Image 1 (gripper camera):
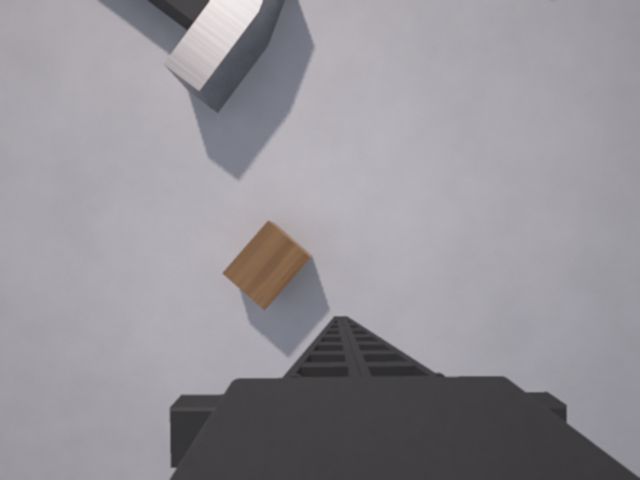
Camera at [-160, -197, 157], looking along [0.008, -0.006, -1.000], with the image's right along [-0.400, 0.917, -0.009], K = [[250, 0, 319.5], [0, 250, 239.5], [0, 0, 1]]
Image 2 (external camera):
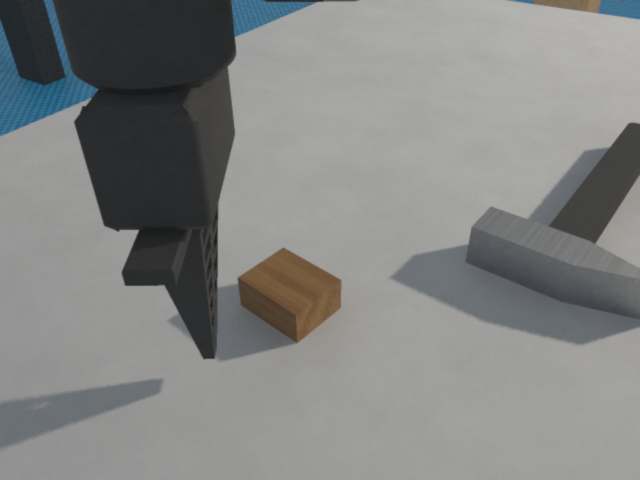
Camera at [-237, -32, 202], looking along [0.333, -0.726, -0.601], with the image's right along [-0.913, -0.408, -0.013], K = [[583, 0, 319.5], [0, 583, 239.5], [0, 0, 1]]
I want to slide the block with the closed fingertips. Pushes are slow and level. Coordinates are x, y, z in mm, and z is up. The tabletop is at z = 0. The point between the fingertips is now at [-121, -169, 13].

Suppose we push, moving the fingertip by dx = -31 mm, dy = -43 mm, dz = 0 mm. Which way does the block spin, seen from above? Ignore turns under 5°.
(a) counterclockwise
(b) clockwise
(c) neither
a

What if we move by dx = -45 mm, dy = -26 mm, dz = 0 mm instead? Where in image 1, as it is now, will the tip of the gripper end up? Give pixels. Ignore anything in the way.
[331, 230]

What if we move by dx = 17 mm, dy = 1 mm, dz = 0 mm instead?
[331, 347]
